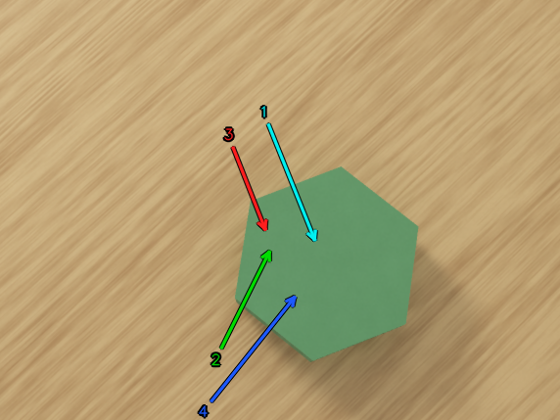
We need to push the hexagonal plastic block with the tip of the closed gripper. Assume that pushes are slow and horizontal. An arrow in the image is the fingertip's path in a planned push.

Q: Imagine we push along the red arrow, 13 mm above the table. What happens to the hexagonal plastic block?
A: It slides, and turns counterclockwise by about 10° (seen from above).
